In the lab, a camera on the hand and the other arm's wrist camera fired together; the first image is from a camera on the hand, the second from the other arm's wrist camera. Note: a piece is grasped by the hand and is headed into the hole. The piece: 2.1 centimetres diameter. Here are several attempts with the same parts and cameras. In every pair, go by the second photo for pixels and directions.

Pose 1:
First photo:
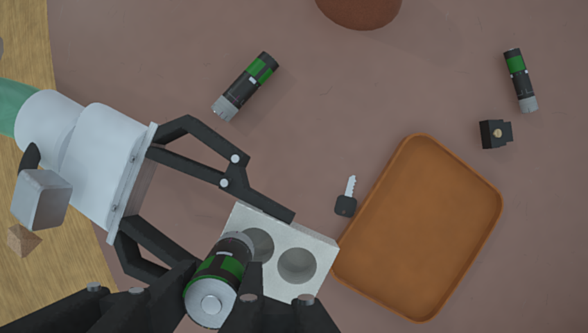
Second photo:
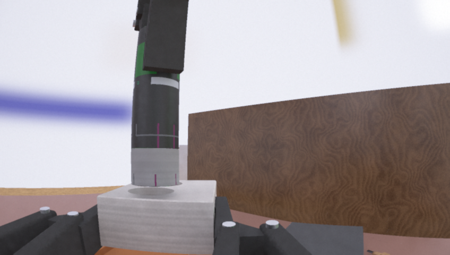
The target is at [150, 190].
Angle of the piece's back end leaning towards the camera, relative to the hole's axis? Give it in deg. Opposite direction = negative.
-3

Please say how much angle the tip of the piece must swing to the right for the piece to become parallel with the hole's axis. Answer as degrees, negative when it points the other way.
0
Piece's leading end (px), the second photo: [155, 184]
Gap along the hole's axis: 4.4 mm

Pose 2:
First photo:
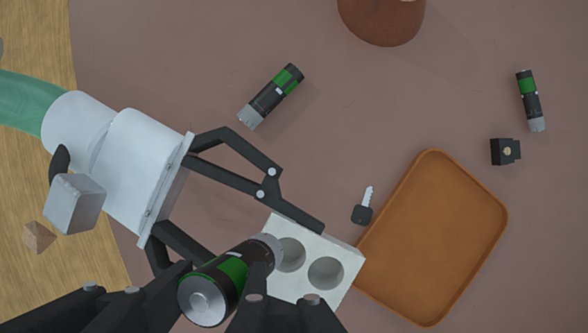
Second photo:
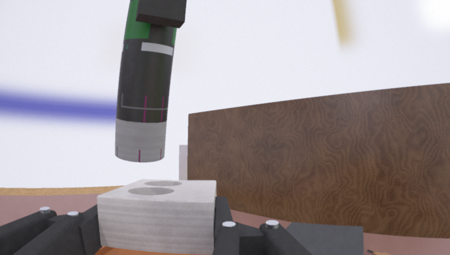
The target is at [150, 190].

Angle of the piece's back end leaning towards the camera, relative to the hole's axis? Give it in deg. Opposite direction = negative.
14

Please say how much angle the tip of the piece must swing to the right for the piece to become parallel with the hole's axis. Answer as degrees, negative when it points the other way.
2
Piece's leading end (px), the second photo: [139, 155]
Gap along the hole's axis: 17.0 mm

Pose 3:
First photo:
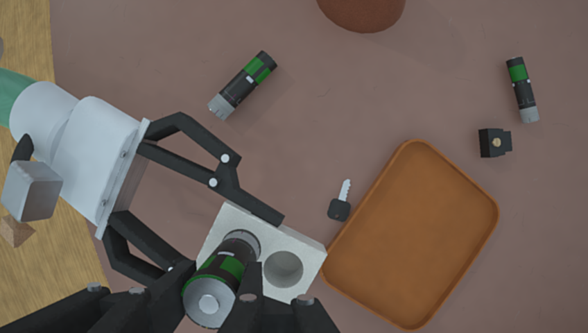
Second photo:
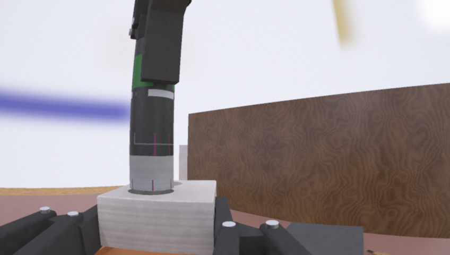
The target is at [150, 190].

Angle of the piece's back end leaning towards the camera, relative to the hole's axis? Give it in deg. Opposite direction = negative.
0

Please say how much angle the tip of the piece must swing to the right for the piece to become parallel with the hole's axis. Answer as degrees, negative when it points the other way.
0
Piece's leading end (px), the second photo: [151, 187]
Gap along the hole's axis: 1.5 mm
